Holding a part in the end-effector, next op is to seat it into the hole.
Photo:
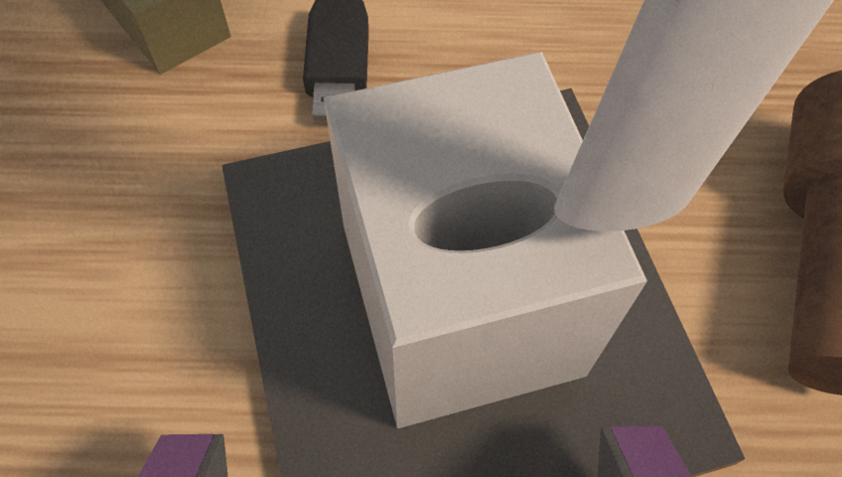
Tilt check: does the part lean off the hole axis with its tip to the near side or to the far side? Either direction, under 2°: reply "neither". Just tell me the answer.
near side
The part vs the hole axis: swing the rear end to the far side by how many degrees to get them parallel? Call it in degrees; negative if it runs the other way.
-3
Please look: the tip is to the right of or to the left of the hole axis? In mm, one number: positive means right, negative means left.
23
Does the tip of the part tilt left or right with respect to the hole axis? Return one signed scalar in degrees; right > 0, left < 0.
-3
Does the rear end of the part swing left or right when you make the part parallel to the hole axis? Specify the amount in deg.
left, 3°
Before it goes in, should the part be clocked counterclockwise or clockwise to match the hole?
counterclockwise
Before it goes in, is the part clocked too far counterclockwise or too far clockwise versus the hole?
clockwise
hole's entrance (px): (487, 212)
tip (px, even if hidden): (621, 204)
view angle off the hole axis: 31°
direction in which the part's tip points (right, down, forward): [-0.09, 0.50, 0.86]
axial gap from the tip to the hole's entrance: 9 mm
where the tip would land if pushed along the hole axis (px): (610, 227)
